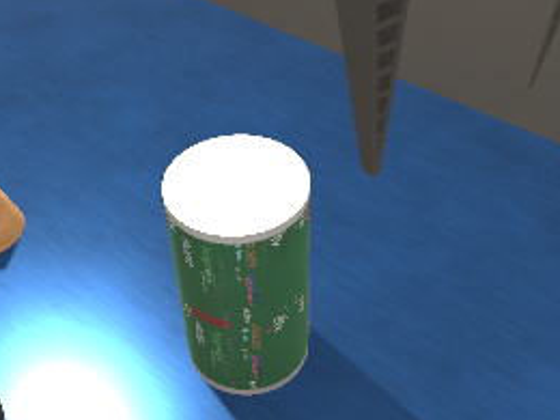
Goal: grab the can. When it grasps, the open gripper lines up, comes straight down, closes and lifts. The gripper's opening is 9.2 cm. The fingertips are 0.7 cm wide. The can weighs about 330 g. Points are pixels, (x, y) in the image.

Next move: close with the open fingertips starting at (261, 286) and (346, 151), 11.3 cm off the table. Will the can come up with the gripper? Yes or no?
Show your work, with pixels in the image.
Way in: clear.
The fingers overlap it by 0.9 cm from their tips.
They only catch its edge, so the first finger pushes it aside.
Answer: No
